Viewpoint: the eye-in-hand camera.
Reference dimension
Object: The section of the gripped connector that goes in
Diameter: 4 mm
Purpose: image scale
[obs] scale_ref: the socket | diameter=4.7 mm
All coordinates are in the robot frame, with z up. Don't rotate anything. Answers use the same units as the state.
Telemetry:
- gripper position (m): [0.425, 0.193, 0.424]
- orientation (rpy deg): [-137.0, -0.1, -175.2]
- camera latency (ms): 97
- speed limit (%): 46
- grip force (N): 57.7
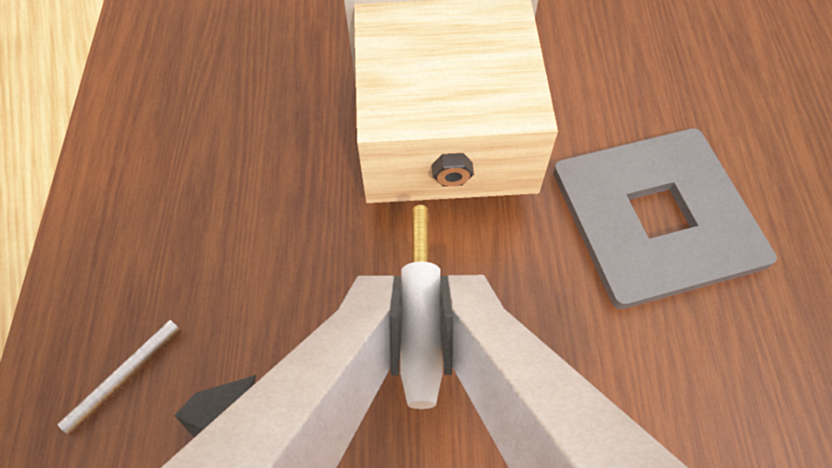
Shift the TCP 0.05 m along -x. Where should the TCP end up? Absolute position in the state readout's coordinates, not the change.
[0.375, 0.193, 0.424]
